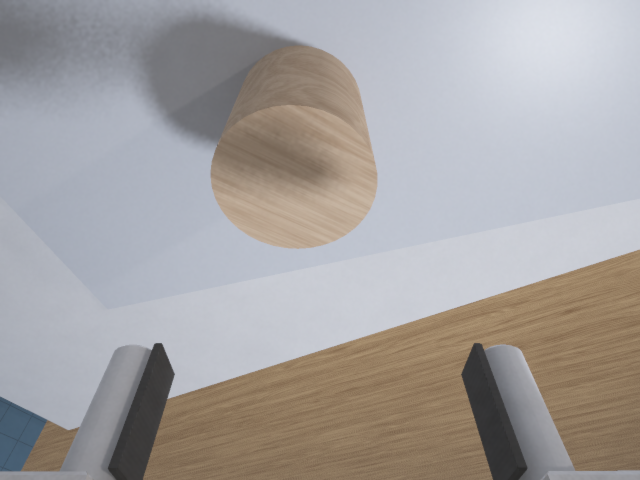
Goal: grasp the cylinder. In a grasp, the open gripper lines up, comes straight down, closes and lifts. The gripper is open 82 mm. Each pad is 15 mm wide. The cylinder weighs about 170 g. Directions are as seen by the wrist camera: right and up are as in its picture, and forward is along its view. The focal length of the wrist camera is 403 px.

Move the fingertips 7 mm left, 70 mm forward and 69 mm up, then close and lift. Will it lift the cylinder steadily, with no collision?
Yes.

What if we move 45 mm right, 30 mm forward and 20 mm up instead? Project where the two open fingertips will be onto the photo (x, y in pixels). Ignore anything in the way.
[330, 276] and [564, 276]

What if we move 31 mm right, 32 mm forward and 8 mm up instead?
[291, 309] and [521, 310]

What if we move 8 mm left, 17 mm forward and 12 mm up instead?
[165, 304] and [422, 304]

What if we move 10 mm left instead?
[134, 358] and [431, 358]
